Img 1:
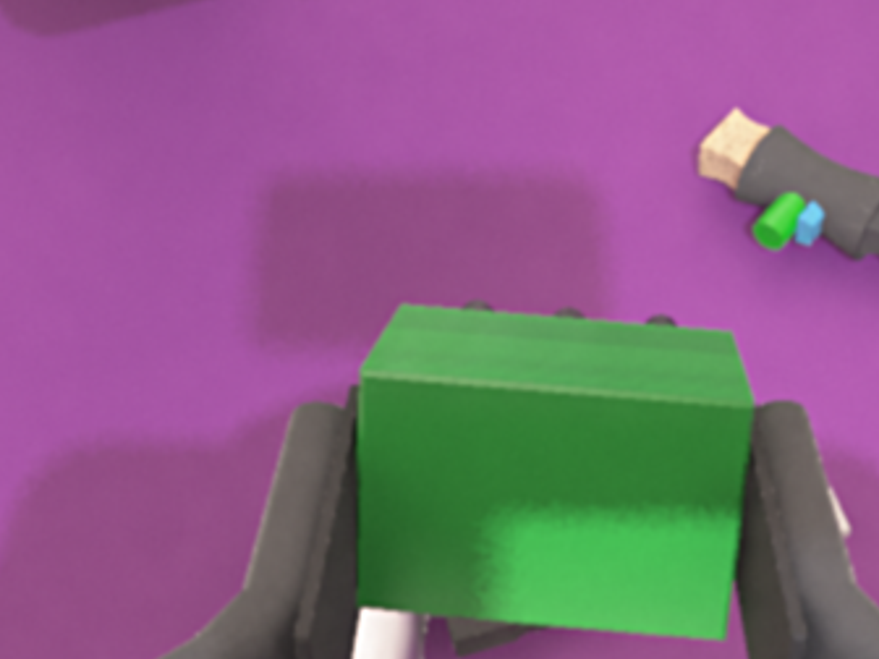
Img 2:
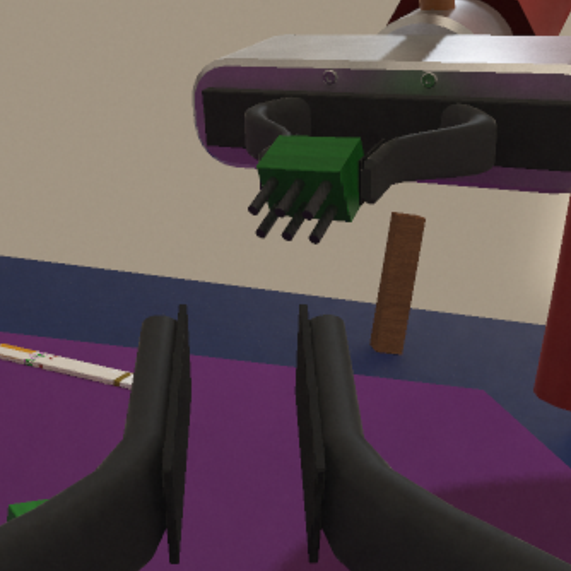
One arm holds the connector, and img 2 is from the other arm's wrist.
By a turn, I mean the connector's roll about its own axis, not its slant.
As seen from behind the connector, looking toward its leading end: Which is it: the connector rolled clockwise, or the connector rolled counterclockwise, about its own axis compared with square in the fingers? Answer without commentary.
Clockwise
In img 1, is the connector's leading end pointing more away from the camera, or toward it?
Away
